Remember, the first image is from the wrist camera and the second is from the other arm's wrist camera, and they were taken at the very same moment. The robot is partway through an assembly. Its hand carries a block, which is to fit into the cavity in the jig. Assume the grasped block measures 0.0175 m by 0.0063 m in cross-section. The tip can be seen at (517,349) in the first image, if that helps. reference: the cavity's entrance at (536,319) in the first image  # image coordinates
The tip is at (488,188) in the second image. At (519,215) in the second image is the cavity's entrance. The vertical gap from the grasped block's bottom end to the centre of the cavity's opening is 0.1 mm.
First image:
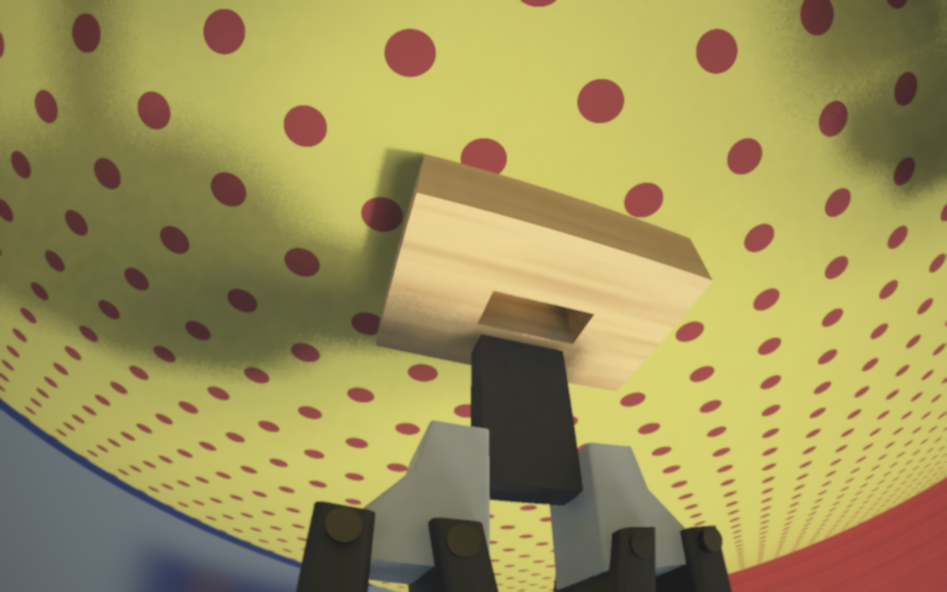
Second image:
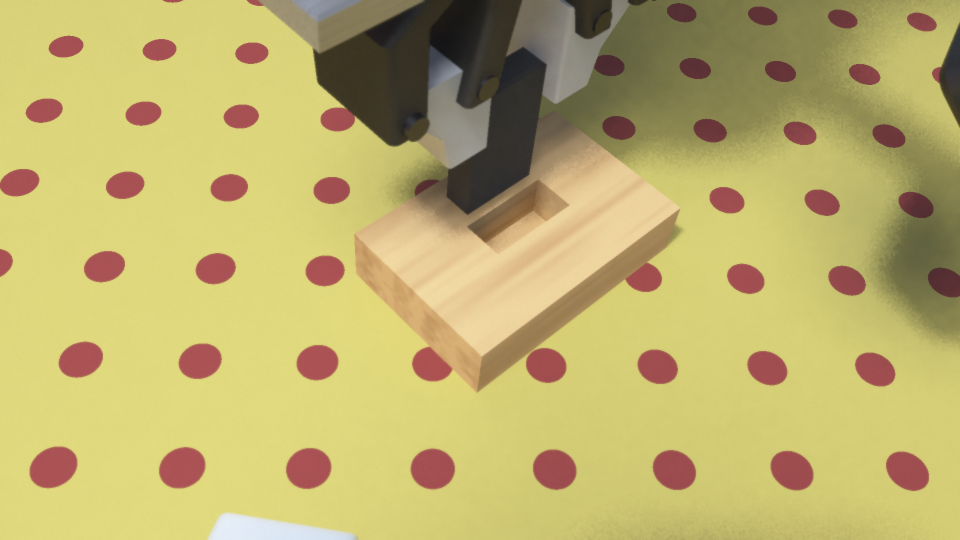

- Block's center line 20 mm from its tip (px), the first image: (523,437)
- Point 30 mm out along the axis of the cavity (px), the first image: (553,466)
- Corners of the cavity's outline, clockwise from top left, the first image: (493,289), (594,314), (572,344), (477,323)
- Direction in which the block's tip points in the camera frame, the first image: [0.00, -0.70, 0.72]
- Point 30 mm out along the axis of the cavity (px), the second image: (536,107)
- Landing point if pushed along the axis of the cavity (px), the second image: (488,188)
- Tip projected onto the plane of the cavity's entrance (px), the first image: (517,349)
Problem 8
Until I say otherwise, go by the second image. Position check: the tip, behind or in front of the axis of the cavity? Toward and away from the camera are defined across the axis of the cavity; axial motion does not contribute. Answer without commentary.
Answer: Behind
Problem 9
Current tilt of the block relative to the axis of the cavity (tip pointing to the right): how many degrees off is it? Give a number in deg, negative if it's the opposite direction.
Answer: 0
